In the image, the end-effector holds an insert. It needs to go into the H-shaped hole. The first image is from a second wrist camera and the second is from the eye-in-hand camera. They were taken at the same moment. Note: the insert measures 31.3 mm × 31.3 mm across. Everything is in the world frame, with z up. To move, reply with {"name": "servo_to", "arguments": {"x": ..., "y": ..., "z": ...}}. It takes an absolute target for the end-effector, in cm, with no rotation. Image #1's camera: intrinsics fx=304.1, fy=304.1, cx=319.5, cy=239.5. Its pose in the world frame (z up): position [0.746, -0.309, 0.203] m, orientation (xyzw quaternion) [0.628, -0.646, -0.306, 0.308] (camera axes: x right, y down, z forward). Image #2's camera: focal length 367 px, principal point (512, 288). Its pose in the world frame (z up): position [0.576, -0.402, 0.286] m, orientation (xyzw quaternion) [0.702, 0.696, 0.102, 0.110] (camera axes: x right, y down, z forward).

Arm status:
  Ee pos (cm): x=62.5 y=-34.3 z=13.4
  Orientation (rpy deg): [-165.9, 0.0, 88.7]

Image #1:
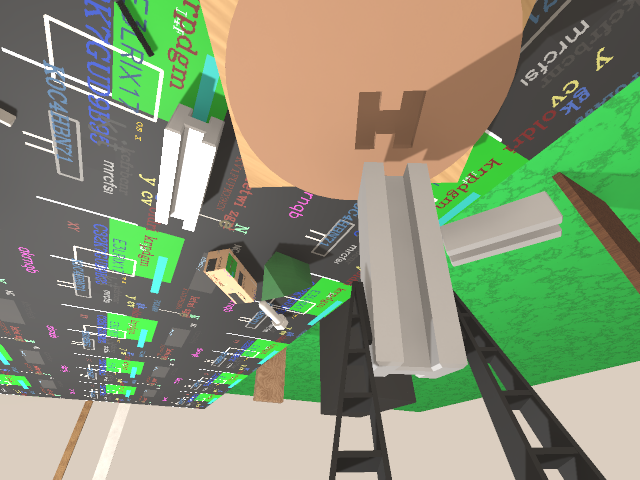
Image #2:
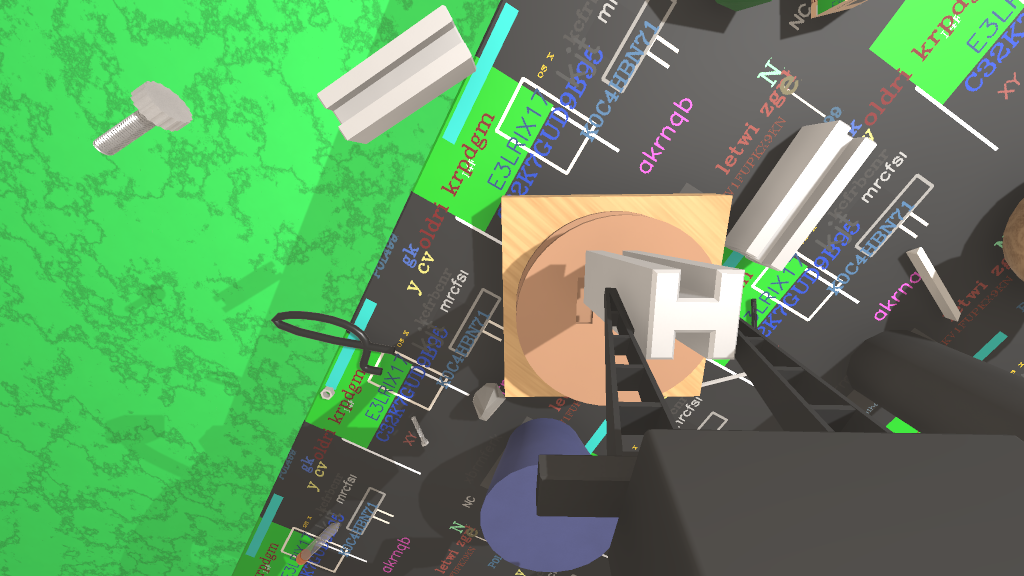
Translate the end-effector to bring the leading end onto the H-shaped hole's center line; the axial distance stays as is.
{"name": "servo_to", "arguments": {"x": 64.8, "y": -34.2, "z": 13.4}}
